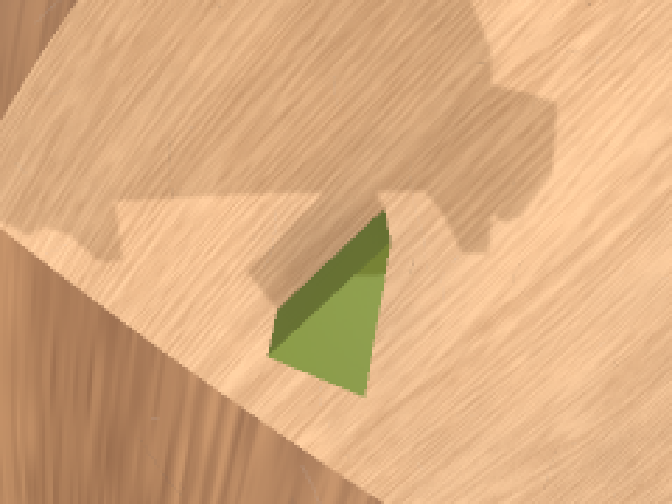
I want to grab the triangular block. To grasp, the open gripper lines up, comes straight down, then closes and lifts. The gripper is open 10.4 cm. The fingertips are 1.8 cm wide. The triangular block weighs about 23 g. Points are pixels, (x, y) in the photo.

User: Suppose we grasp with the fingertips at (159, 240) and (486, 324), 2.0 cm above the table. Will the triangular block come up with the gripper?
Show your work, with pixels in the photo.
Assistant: Way in: clear.
The fingers overlap it by 1.3 cm from their tips.
Width at the pads: 2.0 cm
Once gripped, the pads press on it about 20° from head-on.
Weight: about 23 g
Center of mass: (340, 311), 0.9 cm horizontally from the middle of where it's gripped
The pads can hold that.
Answer: Yes
